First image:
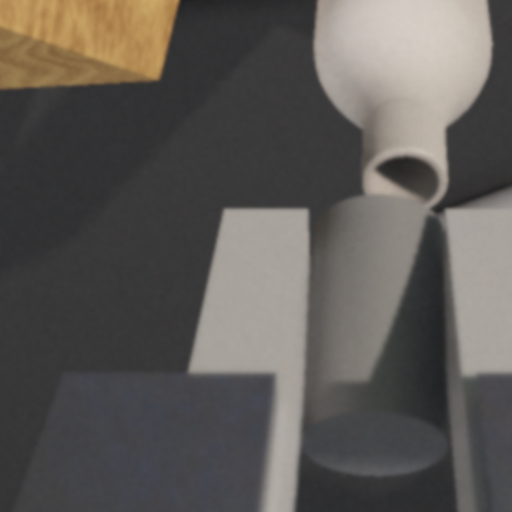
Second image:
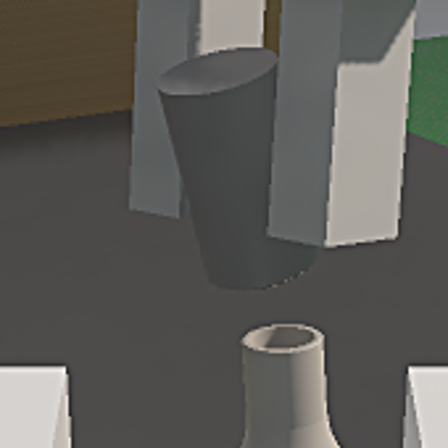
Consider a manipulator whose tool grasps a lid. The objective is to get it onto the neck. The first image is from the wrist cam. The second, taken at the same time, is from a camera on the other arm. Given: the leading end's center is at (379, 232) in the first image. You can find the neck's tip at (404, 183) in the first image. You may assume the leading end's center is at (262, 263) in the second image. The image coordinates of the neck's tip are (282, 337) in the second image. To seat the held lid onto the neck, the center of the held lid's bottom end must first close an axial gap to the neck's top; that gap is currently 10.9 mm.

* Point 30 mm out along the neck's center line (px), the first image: (406, 343)
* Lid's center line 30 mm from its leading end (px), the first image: (373, 442)
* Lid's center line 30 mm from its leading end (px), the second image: (217, 73)
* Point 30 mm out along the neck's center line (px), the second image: (270, 139)
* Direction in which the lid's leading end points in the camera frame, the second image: [0.22, 0.86, 0.47]
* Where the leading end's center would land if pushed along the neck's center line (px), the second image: (267, 332)
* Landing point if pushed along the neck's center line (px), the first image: (379, 179)
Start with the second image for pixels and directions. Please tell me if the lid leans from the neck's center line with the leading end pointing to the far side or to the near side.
Far side
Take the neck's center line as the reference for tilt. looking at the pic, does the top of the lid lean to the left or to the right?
left
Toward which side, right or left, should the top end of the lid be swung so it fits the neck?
right
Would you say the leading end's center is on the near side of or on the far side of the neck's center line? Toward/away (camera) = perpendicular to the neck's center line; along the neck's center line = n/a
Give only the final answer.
Far side
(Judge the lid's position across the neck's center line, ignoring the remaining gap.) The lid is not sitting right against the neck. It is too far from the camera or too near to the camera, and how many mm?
Too far from the camera, by 3 mm.
